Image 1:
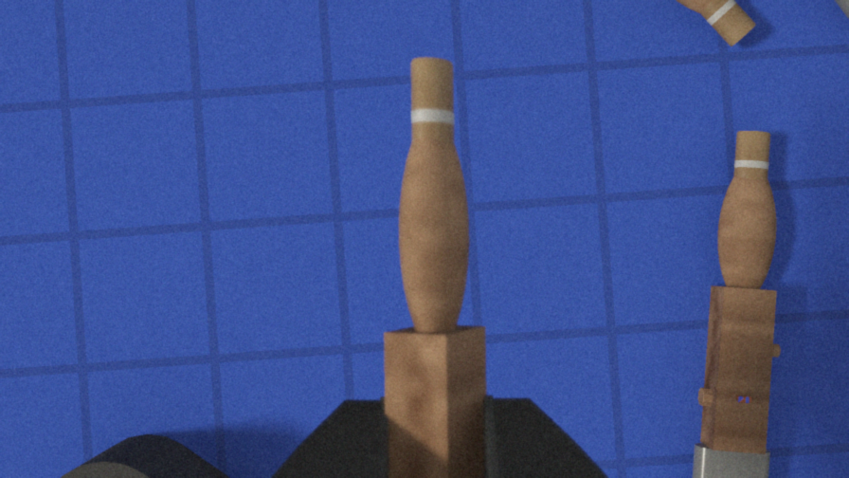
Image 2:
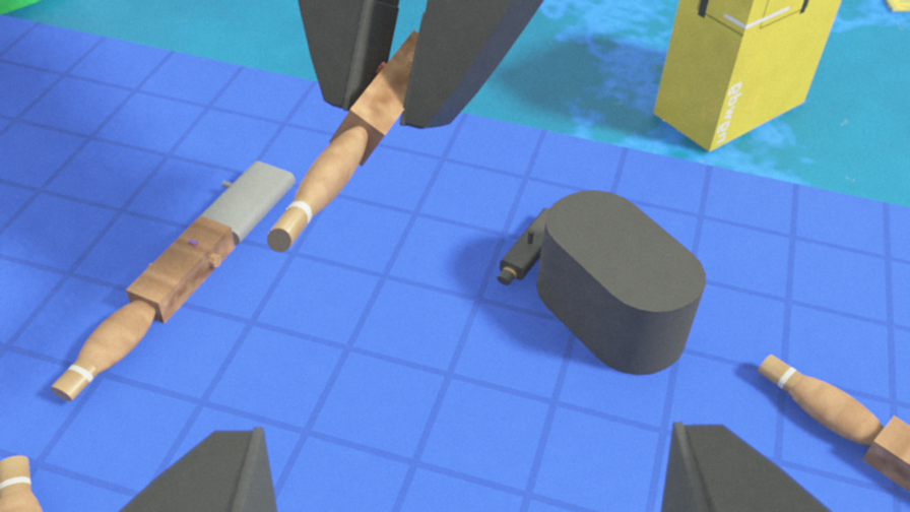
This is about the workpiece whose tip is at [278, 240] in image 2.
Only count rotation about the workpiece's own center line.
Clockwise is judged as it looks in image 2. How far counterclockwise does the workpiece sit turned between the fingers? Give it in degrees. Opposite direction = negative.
-28
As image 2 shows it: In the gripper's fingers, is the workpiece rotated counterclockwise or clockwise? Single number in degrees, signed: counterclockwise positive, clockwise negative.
-28
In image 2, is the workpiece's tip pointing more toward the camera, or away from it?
Toward
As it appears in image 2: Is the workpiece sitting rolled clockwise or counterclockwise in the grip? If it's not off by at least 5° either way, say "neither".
Clockwise
